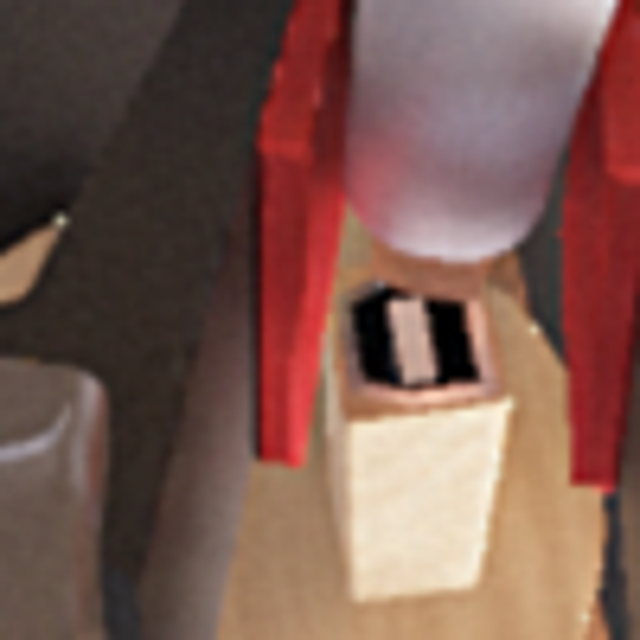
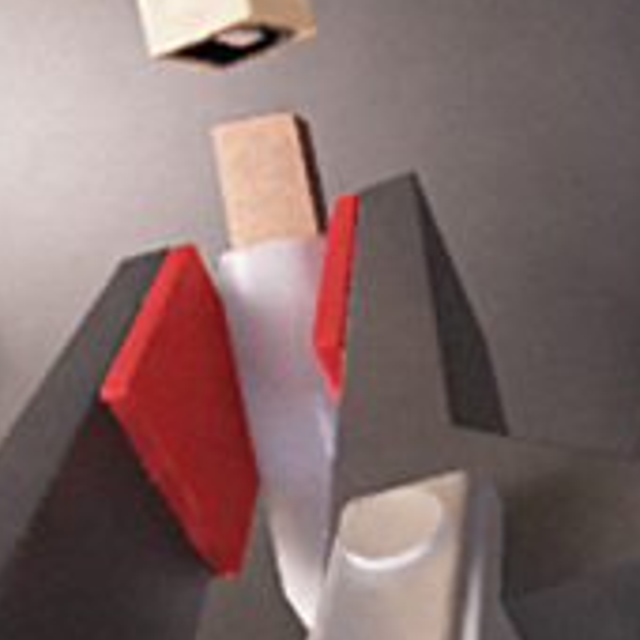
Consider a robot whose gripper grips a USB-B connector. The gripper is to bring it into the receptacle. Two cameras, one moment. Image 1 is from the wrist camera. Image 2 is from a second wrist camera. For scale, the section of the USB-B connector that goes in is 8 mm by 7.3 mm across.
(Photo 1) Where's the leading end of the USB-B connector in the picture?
(426, 243)
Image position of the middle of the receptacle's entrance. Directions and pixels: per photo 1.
(413, 335)
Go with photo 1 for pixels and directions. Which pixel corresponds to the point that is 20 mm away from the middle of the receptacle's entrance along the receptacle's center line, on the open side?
(421, 196)
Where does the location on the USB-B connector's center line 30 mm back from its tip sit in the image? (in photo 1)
(478, 15)
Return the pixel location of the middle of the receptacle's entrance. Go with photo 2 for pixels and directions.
(236, 44)
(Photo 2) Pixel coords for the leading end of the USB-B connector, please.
(263, 124)
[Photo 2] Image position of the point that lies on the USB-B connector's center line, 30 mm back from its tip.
(329, 440)
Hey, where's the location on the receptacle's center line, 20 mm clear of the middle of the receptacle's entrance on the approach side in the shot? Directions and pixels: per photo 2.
(295, 254)
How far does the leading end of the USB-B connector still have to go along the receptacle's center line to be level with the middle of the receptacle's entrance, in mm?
7.1 mm
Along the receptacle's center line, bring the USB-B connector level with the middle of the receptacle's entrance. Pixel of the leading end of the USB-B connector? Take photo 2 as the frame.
(244, 54)
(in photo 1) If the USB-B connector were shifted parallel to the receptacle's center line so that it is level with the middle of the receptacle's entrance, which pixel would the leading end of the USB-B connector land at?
(423, 289)
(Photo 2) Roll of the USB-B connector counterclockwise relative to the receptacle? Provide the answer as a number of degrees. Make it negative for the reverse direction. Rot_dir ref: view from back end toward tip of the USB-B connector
-13.5
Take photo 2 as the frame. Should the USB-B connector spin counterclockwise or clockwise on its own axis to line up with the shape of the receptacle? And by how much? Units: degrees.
Counterclockwise, 13.5°
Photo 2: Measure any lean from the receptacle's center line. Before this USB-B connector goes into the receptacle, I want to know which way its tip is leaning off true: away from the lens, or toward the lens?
Away from the lens
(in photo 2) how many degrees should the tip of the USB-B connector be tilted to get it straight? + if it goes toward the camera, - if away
+2.9°
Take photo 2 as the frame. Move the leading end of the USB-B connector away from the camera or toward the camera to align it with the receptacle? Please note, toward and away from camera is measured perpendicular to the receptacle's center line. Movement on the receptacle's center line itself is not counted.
Toward
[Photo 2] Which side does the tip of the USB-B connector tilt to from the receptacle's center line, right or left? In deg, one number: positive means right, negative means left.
4.5
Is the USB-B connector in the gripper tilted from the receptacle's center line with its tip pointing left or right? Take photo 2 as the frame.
Right
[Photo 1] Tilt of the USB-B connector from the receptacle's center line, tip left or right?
Left
